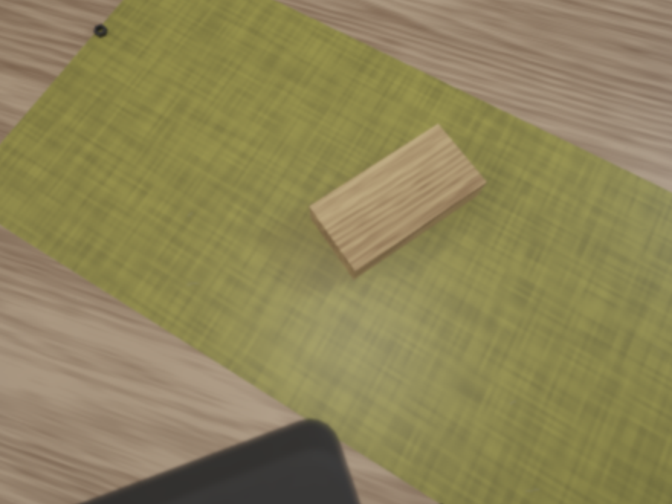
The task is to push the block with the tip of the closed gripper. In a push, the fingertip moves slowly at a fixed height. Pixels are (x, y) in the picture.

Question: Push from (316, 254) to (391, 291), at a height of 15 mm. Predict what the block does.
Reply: It slides, and turns counterclockwise by about 20° (seen from above).
